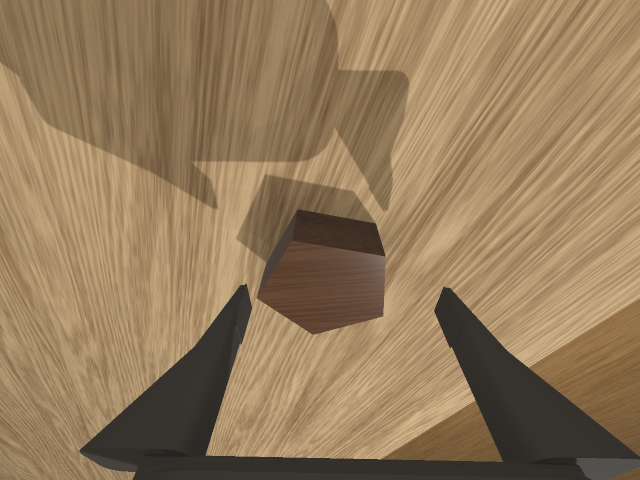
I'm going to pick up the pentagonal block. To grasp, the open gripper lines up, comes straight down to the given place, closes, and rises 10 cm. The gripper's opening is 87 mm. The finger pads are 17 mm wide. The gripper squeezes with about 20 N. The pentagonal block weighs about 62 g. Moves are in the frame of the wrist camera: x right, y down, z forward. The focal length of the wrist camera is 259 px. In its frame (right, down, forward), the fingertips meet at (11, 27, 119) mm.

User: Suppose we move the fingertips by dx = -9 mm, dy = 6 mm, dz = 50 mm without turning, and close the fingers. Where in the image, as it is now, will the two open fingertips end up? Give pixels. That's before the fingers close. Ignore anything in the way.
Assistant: (257, 289) and (390, 291)

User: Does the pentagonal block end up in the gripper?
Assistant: Yes

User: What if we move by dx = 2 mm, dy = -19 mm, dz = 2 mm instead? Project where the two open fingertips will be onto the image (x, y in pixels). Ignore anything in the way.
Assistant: (254, 254) and (440, 256)

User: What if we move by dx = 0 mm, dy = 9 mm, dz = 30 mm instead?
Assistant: (263, 301) and (414, 303)
